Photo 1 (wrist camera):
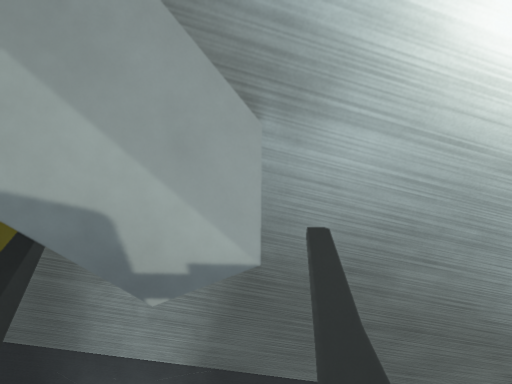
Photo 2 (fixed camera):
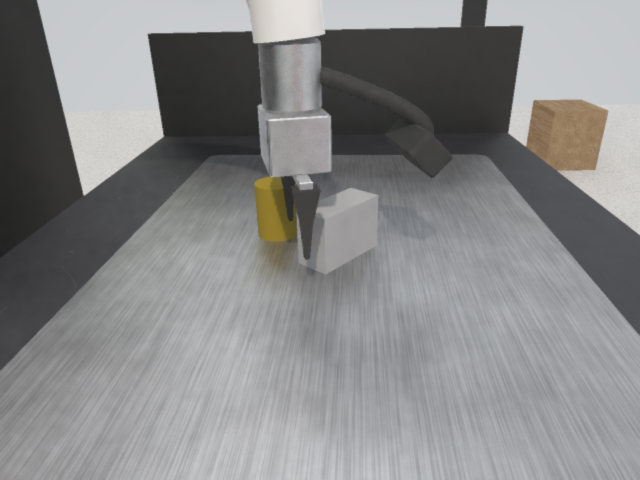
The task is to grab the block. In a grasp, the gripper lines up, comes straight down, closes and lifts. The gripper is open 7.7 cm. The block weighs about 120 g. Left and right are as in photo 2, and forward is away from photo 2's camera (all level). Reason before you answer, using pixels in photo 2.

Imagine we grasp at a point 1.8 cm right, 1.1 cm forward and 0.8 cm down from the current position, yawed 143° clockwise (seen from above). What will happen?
Open fingertips: (287, 229) and (351, 251)
Their height above the table: 1.9 cm
Way in: clear.
The fingers overlap it by 3.4 cm from their tips.
Width at the pads: 3.3 cm
Once gripped, the pads press on it about 5° from head-on.
Weight: about 120 g
Center of mass: (338, 228), 1.8 cm horizontally from the middle of where it's gripped
The pads can hold that.
Answer: It's held firmly, and lifts cleanly.
